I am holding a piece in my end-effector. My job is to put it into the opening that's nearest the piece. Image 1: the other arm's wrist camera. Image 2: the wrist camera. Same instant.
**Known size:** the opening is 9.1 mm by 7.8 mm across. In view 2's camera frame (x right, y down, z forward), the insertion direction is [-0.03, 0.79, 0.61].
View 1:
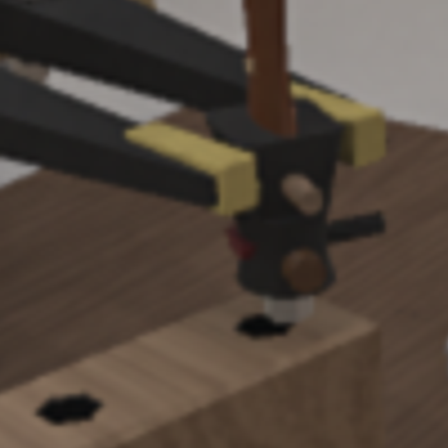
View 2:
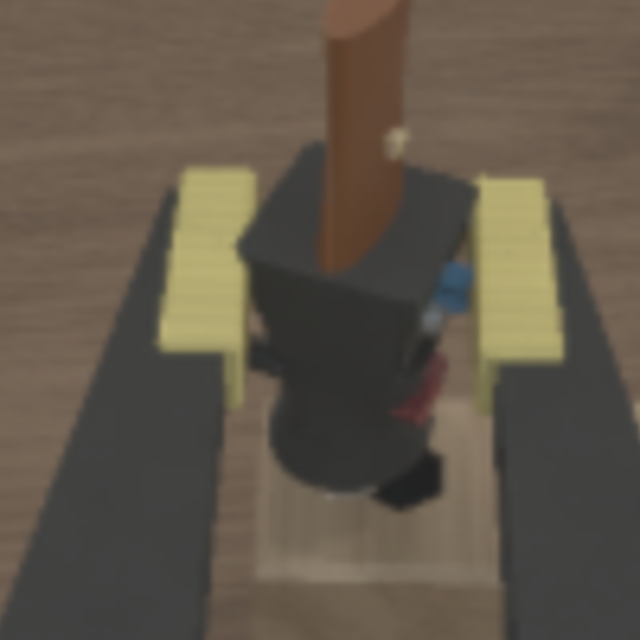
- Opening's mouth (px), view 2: [400, 473]
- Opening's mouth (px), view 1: [264, 325]
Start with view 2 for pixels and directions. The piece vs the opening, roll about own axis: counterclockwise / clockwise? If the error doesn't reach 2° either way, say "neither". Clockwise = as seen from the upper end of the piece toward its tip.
Clockwise
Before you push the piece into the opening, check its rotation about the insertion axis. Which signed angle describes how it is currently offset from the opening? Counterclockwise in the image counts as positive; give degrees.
-21°
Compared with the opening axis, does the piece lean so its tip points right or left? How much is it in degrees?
0°
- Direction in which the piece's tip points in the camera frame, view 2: [-0.04, 0.79, 0.61]
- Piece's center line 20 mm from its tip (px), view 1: [279, 192]
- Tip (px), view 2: [348, 471]
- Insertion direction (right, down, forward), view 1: [0.03, 0.83, 0.55]
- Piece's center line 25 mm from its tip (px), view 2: [358, 272]
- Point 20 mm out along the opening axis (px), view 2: [410, 319]
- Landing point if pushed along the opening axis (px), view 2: [348, 472]
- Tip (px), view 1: [289, 314]
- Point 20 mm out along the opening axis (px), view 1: [254, 202]
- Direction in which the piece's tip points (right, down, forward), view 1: [0.03, 0.83, 0.56]
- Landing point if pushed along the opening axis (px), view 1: [289, 315]
